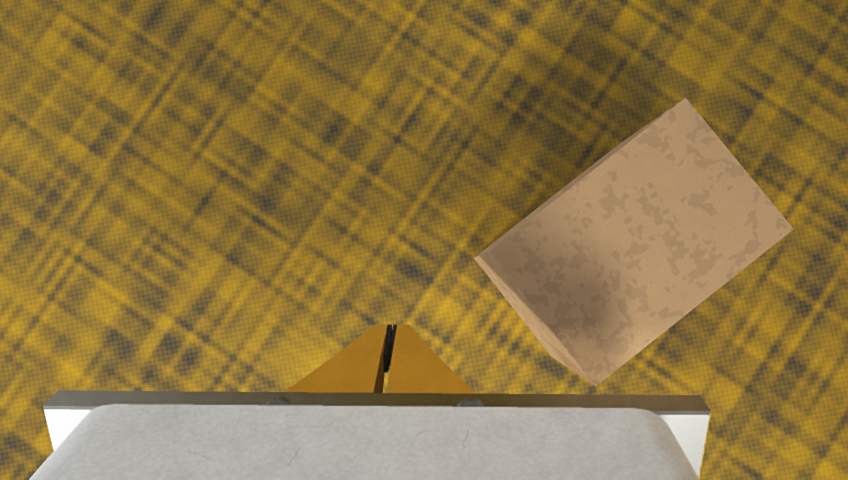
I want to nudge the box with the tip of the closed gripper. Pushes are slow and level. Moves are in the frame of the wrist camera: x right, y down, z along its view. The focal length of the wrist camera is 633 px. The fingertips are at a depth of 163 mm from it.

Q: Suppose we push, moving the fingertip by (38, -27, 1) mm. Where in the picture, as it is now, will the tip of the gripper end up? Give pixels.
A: (538, 226)

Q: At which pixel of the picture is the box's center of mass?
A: (608, 245)

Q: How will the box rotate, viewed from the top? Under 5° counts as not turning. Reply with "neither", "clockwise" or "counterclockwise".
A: clockwise

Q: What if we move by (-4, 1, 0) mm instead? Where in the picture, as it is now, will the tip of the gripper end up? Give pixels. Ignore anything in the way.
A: (375, 338)

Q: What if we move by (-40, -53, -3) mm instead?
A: (232, 124)

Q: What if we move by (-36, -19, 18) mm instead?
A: (270, 255)

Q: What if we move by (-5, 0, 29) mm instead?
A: (381, 318)

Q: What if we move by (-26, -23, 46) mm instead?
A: (321, 243)

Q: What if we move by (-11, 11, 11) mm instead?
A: (354, 366)

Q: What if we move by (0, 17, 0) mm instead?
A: (392, 397)
